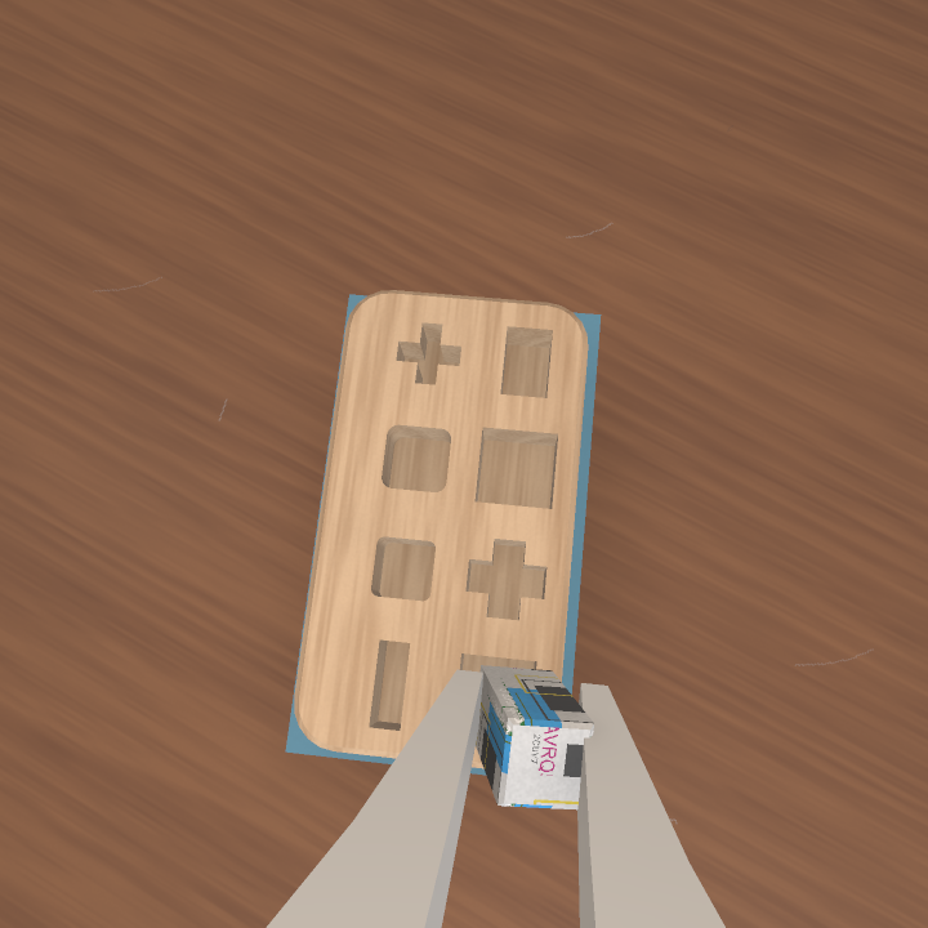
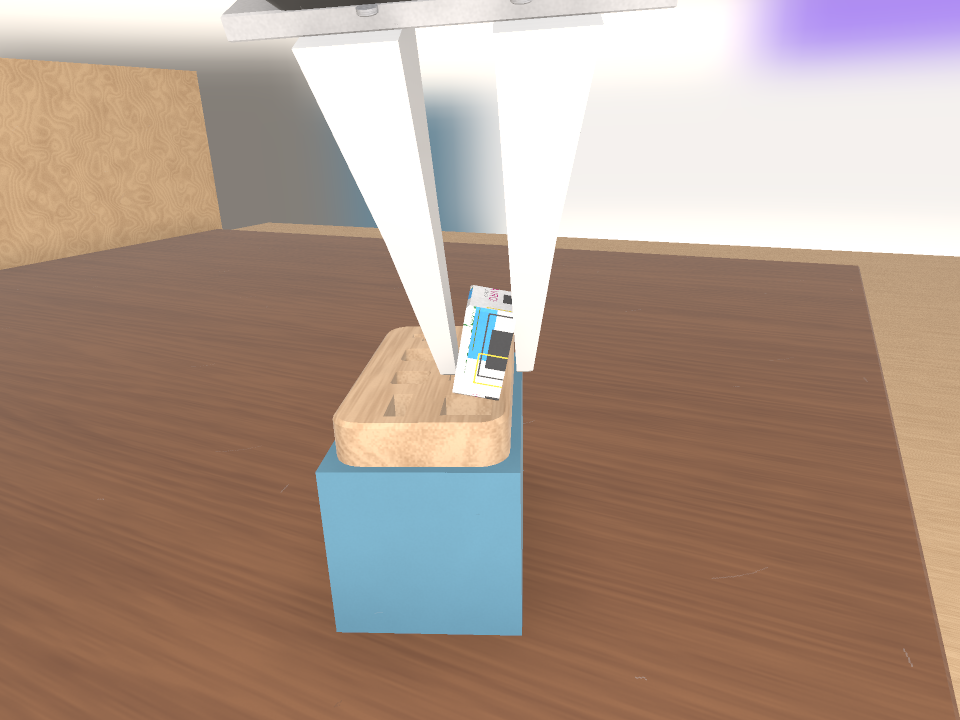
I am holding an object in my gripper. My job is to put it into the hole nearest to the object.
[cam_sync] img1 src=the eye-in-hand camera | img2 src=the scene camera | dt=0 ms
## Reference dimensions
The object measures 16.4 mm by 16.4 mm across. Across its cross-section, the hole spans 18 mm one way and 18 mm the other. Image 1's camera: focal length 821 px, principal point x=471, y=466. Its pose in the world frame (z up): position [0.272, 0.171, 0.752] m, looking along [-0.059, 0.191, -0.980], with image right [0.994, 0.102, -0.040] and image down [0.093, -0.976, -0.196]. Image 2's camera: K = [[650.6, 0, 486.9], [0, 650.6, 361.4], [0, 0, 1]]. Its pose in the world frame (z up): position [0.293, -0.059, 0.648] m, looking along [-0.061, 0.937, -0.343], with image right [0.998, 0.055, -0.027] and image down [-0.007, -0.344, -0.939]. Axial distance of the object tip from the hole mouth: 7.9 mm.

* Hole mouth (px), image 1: x=495, y=696
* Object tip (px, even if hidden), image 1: x=511, y=702
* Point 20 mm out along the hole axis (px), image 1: x=494, y=703
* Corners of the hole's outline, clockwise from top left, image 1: x=461, y=653, x=536, y=661, x=530, y=740, x=453, y=731
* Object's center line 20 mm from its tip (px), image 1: x=530, y=735
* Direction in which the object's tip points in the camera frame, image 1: [-0.14, -0.05, 0.99]
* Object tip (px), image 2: x=477, y=384
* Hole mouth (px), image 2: x=467, y=404
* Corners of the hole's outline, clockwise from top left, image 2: x=445, y=395, x=493, y=394, x=490, y=415, x=439, y=415
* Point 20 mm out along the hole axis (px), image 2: x=465, y=352
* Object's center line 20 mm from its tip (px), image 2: x=486, y=337
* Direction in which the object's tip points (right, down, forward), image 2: [-0.16, 0.82, 0.55]
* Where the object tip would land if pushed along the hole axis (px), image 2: x=477, y=405
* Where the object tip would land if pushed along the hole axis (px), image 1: x=511, y=699
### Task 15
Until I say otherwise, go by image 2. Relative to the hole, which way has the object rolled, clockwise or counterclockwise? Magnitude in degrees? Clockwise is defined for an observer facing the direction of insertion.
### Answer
Clockwise, 0.1°
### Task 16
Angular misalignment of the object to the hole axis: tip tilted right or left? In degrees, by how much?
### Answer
Left, 10.3°
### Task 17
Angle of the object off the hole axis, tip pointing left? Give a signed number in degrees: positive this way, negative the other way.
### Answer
10.3
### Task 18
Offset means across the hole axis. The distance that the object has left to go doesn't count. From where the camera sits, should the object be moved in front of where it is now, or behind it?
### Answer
behind
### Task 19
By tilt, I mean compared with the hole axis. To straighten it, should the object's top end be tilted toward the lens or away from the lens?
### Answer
Away from the lens, 14.1 degrees.
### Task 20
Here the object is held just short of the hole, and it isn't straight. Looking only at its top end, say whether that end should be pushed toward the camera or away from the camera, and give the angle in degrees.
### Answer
Away from the camera, 14.1°
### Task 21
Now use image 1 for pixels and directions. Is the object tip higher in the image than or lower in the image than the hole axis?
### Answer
Lower
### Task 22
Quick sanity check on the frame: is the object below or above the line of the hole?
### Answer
Below
